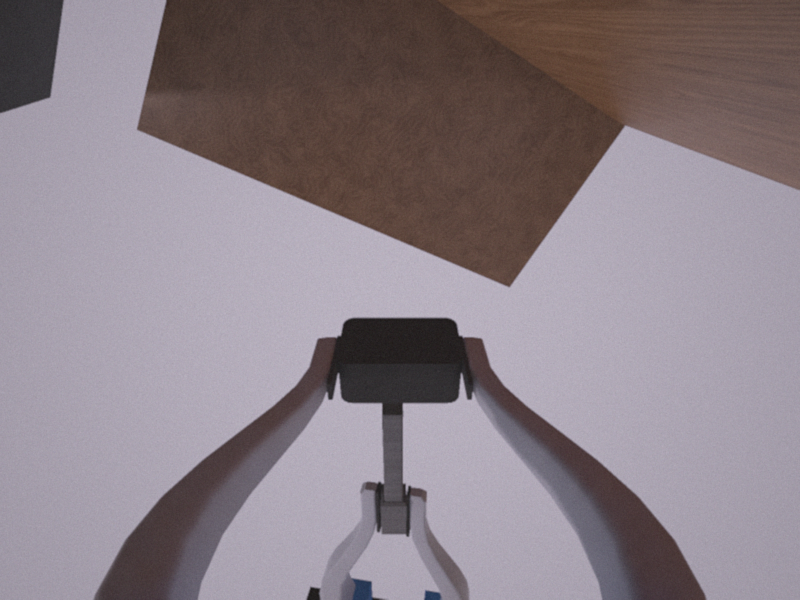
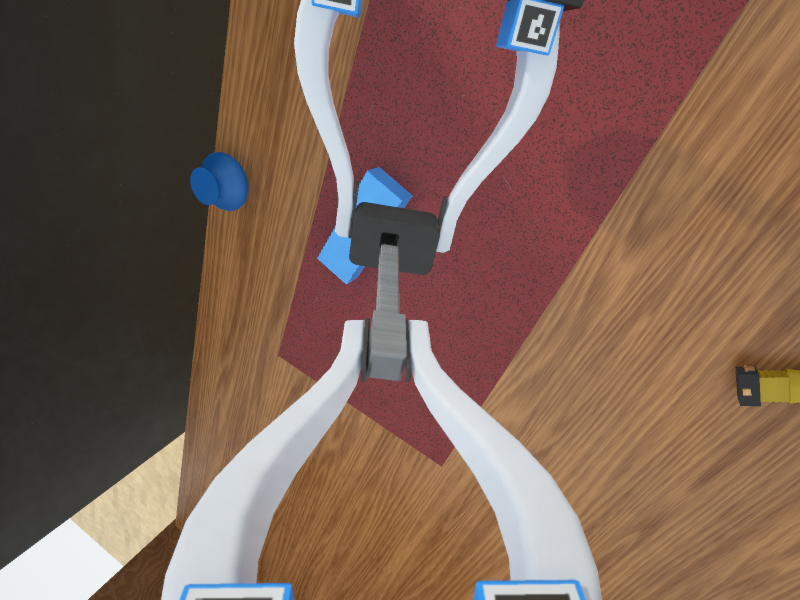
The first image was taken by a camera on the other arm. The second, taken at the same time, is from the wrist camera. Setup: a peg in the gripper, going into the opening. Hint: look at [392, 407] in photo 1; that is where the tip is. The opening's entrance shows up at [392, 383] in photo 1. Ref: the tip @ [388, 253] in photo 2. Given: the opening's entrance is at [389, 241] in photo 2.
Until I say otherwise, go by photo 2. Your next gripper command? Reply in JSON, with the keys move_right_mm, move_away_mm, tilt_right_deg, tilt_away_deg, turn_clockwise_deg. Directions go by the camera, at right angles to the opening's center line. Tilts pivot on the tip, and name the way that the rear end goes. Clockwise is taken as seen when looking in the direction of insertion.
{"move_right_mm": 0.0, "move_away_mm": 0.2, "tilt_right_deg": 0, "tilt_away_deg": 0, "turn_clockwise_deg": 0}
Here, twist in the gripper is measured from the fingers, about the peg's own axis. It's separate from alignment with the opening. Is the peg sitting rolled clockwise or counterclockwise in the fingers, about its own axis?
clockwise
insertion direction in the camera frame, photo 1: [0.00, -0.84, -0.54]
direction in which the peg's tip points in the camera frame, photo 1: [0.00, -0.84, -0.54]
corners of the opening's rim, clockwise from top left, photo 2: [381, 231], [399, 234], [396, 250], [378, 247]
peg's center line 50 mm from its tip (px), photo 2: [387, 319]
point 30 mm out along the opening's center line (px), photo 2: [388, 274]
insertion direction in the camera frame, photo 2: [-0.01, -0.56, 0.83]
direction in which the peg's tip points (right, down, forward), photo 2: [-0.01, -0.56, 0.83]
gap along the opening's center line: 11.9 mm
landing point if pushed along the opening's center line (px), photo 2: [389, 241]
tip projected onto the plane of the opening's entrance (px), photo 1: [392, 383]
